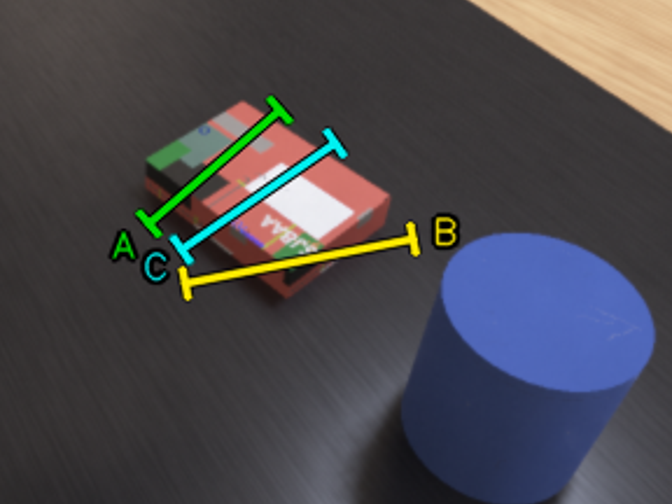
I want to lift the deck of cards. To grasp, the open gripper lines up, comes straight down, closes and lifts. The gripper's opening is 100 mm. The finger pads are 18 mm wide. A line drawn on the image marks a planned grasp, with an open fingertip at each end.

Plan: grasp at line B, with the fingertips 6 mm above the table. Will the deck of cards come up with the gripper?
No
